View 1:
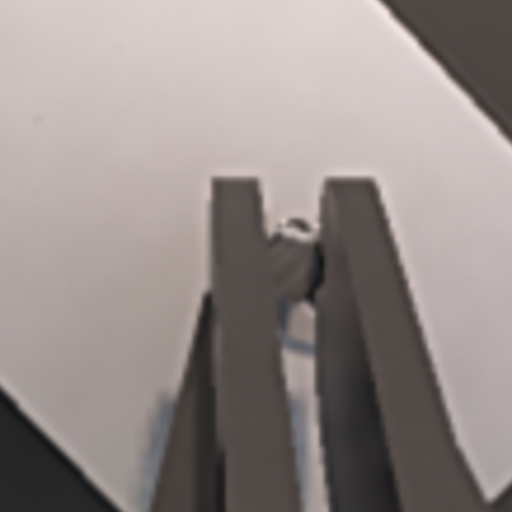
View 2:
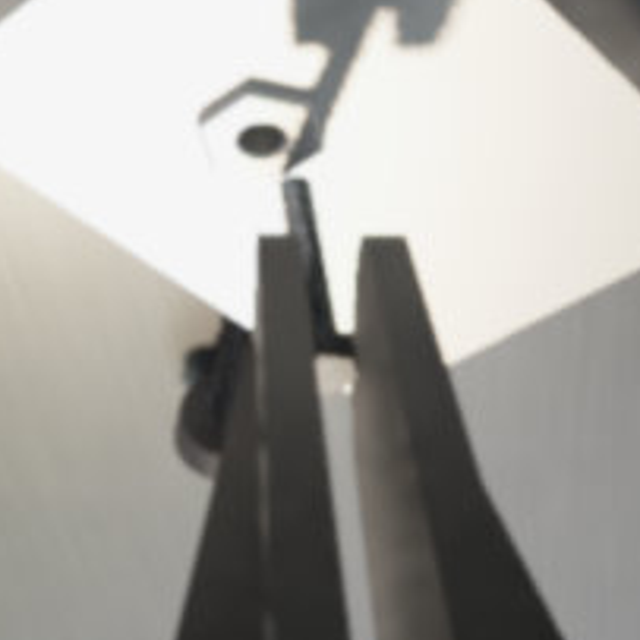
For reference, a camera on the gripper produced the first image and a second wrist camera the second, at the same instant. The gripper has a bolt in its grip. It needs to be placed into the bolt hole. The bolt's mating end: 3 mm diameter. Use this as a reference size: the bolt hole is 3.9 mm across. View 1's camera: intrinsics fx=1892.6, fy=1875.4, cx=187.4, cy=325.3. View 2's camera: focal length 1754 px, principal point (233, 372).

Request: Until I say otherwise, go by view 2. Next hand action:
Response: Tilt the bolt's rear end 5.3° left and 3.1° away from the camera, pivoting on its leading end. Shift the bolt 2 mm left and 5 mm toward the camera. Then guide it straight in.
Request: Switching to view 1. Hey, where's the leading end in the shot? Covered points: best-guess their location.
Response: (294, 235)
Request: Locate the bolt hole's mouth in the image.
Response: (328, 291)
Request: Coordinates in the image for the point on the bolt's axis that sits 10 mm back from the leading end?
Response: (291, 251)
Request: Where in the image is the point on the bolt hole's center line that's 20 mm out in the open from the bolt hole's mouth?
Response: (355, 315)
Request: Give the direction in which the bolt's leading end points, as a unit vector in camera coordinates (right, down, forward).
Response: [0.07, -0.16, 0.98]
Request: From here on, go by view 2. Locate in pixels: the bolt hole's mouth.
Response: (262, 141)
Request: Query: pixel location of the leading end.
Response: (294, 186)
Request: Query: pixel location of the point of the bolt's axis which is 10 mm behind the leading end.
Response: (310, 277)
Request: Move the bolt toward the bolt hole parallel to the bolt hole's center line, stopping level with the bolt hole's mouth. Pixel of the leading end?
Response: (294, 178)
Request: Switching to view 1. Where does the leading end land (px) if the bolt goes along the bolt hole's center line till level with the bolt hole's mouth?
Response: (293, 235)
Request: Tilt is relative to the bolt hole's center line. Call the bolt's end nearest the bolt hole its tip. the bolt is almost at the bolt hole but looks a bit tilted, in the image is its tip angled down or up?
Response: its tip is angled up.
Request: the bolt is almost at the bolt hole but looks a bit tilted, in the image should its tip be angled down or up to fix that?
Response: its tip should be angled down.
